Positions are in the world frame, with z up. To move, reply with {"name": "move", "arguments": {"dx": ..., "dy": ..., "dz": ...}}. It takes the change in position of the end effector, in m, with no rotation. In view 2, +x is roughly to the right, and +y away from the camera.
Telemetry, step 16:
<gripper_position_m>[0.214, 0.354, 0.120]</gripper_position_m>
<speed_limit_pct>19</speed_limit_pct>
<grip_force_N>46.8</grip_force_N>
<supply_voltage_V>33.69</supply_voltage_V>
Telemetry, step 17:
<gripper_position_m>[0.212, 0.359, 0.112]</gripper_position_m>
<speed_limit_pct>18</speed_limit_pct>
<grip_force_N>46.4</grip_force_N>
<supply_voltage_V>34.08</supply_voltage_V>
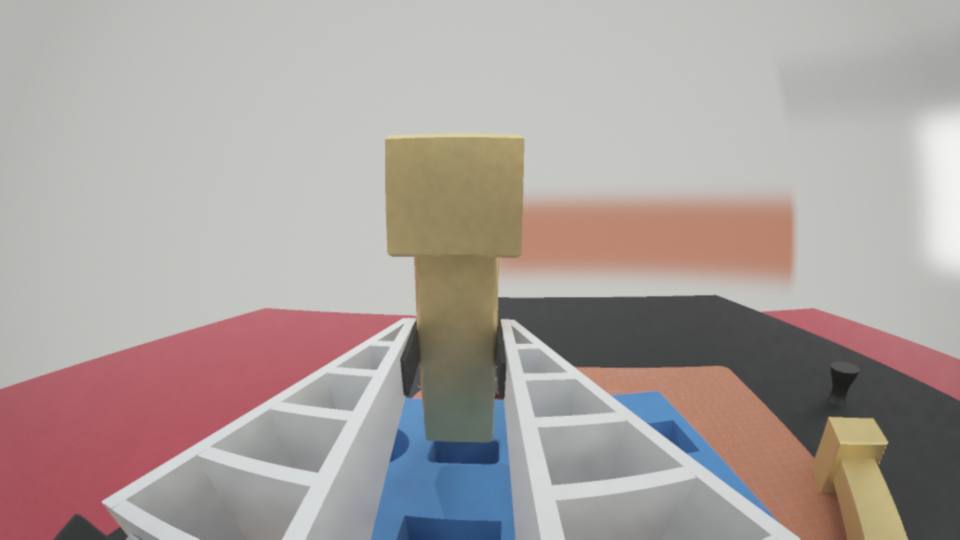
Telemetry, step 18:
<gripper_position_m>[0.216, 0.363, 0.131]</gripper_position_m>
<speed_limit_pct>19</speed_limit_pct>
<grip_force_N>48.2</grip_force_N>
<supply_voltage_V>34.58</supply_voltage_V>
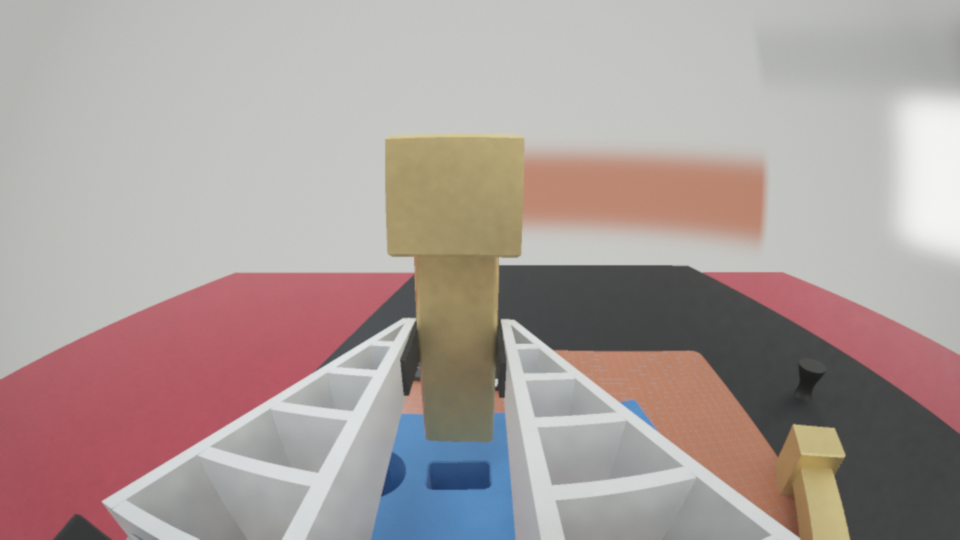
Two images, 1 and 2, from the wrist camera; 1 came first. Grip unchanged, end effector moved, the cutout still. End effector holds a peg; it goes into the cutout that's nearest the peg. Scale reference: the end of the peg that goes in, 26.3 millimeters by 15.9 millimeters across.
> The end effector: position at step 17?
[0.212, 0.359, 0.112]

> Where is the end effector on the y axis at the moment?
0.363

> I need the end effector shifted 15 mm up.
{"name": "move", "arguments": {"dx": 0.000, "dy": 0.000, "dz": 0.015}}

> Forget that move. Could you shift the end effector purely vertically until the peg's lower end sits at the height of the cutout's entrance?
{"name": "move", "arguments": {"dx": 0.000, "dy": 0.000, "dz": -0.029}}
